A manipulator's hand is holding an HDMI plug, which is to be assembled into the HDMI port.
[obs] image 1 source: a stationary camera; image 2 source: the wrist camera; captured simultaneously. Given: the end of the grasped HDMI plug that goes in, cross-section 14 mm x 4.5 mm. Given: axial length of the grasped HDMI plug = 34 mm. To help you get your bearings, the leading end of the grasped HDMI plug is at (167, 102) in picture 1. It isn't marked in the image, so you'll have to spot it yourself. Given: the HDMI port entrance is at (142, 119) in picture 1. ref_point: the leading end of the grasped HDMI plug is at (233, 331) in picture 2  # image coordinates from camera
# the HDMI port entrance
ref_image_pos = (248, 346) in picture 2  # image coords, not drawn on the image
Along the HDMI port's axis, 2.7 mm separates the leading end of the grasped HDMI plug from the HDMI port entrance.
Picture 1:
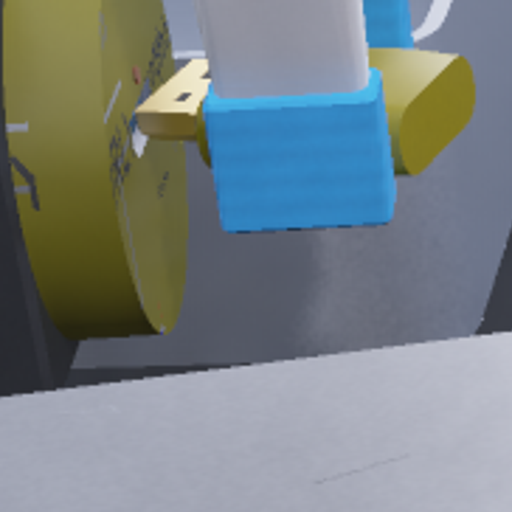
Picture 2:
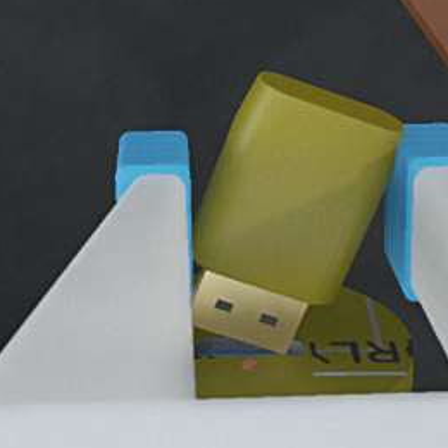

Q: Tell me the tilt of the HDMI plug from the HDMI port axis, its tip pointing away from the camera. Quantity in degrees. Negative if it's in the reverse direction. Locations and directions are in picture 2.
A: 2
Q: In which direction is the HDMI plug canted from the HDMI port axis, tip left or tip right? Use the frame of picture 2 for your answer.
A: Left
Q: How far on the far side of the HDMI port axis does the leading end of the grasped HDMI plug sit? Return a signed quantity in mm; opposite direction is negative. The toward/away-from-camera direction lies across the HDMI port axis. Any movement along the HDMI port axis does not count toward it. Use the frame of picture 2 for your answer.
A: -1.1
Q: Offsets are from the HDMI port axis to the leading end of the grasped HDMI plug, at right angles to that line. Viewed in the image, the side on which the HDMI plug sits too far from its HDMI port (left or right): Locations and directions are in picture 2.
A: Left
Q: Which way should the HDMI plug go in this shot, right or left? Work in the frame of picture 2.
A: It should go right.
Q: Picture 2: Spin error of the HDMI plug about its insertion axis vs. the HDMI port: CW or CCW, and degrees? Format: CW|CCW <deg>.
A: CCW 3
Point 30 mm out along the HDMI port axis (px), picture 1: (408, 102)
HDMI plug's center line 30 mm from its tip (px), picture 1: (405, 113)
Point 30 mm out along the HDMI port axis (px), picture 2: (246, 130)
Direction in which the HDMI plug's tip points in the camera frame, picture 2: [-0.34, 0.88, 0.33]
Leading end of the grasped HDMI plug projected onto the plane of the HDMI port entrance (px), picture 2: (234, 350)
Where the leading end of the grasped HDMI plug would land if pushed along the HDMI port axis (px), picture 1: (143, 104)
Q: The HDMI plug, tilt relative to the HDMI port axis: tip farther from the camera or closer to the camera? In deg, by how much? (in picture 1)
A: Farther, 21°
